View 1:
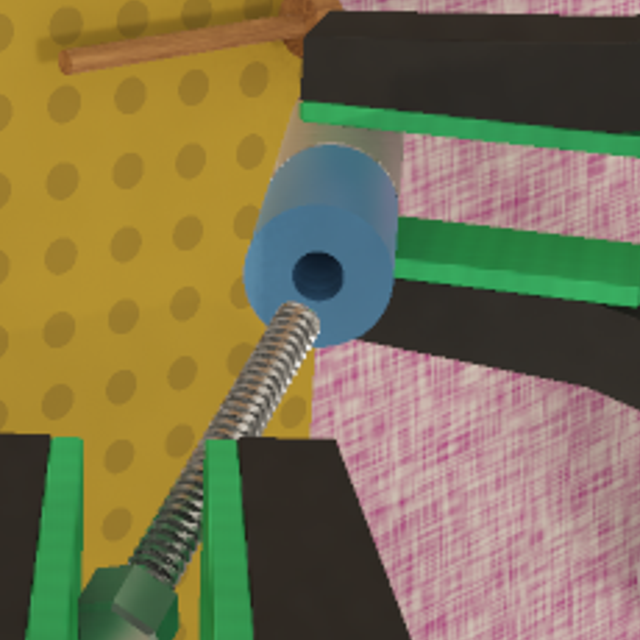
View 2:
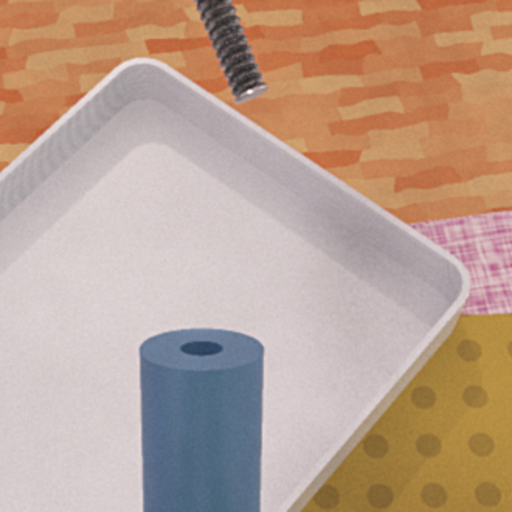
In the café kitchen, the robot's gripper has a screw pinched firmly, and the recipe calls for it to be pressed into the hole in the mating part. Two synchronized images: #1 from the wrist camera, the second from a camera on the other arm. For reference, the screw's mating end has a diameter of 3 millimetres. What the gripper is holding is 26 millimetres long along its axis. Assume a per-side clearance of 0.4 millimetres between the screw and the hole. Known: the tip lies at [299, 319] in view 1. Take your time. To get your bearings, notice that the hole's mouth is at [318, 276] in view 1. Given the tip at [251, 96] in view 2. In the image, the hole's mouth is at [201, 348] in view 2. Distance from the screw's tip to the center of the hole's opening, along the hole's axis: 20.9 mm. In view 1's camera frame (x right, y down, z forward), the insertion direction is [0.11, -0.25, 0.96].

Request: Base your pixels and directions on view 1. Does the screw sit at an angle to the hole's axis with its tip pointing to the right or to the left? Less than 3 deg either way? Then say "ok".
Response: Right
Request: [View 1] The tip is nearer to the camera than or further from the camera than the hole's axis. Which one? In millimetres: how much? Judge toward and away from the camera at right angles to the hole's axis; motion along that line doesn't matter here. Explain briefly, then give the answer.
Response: View 1: tip at [299, 319], hole at [318, 276]
View 2: tip at [251, 96], hole at [201, 348]
Let g be the gap along the axis, d the offset away from view 1's camera, and s the offset to the right in view 1
s ≈ -0.7 mm
In view 1 it looks 2.8 mm out along the axis: 0.31 g + 0.95 d + 0.01 s = 2.8
In view 2 it looks 19.7 mm out along the axis: 0.94 g + 0.04 d - 0.34 s = 19.7
Solving: g = 20.9 mm, d = -3.9 mm
So: Nearer, 3.9 mm
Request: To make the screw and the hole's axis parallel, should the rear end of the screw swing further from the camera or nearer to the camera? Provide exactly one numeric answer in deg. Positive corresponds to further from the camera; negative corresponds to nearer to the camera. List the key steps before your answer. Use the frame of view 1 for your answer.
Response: Tip at [299, 319]
20 mm back along its center line: [164, 552]
If it were straight, that would be at [272, 445]
The difference has a component of 146.0 px further from the camera
At about 17.42 px/mm, that's 146.0 / 17.42 = 8.4 mm
Its rear end leans asin(8.4 / 20) = 25° that way, so its tip points nearer to the camera
So: -25
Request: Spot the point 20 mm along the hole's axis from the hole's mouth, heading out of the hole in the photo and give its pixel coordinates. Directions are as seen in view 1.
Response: [298, 375]
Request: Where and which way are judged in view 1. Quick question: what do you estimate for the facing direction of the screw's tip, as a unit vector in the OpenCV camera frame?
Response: [0.39, -0.57, 0.72]
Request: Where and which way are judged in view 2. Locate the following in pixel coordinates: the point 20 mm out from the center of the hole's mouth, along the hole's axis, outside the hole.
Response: [201, 108]
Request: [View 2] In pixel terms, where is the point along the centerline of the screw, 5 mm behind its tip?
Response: [227, 36]
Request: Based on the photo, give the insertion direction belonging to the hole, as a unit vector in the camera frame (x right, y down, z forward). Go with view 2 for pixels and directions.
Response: [0.00, 0.92, 0.40]
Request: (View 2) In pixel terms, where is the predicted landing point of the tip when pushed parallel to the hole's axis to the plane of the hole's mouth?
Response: [247, 347]
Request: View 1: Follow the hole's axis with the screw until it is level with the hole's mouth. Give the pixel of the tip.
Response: [319, 223]
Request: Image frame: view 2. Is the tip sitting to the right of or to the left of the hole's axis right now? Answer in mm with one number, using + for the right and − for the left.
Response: 3.9
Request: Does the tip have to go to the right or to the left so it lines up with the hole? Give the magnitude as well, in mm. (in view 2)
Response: Left, 3.9 mm
